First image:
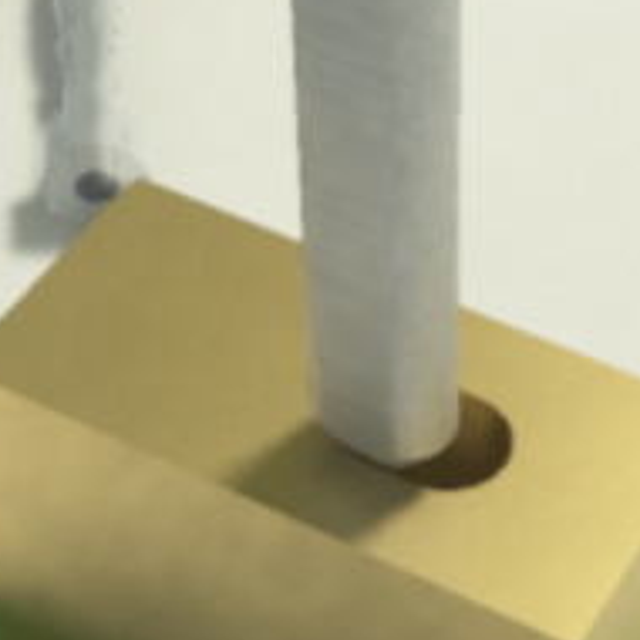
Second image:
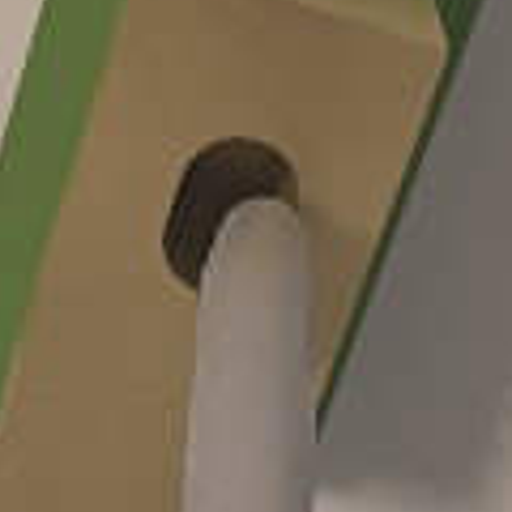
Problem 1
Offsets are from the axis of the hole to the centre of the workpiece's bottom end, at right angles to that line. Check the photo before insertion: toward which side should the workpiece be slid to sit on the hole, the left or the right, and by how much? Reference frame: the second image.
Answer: The left, 3 mm

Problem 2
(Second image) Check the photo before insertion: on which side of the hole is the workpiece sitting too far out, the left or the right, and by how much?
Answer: The right, 3 mm

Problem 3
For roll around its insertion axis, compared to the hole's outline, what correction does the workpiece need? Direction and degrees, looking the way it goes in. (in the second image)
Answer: Counterclockwise 3°

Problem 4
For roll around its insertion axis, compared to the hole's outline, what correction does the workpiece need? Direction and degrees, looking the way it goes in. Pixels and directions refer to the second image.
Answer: Counterclockwise 3°

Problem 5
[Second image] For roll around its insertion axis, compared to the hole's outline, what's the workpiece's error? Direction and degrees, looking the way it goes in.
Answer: Clockwise 3°

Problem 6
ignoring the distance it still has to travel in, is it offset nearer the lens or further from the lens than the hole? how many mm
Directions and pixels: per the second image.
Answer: further from the lens, 3 mm

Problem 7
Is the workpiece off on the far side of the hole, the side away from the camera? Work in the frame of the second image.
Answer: Yes
